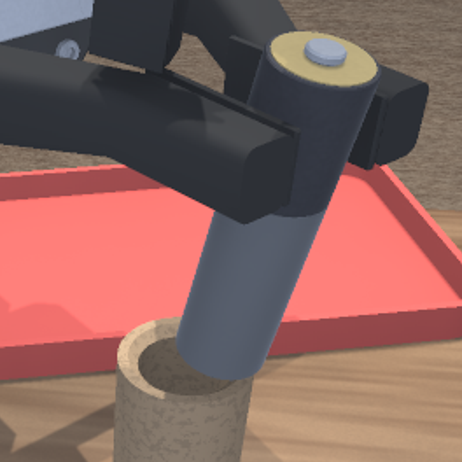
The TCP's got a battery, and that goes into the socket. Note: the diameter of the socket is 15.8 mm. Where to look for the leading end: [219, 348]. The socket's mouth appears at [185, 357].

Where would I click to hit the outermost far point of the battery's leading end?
[222, 319]

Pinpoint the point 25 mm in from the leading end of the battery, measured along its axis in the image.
[264, 222]

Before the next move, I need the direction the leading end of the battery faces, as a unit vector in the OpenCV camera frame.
[-0.10, 0.69, 0.71]

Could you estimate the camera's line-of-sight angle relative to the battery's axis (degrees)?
48

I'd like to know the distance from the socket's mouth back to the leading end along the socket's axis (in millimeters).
5.6

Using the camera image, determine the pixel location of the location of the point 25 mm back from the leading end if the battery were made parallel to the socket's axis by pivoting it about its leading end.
[237, 210]

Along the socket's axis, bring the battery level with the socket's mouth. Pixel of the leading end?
[216, 375]

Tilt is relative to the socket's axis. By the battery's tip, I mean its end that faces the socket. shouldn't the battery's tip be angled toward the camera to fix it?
yes

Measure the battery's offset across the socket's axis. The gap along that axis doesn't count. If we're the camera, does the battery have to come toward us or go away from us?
away from us

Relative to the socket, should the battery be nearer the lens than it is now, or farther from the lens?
Farther

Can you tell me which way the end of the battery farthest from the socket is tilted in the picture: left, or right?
Right

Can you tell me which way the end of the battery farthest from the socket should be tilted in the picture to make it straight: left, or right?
Left
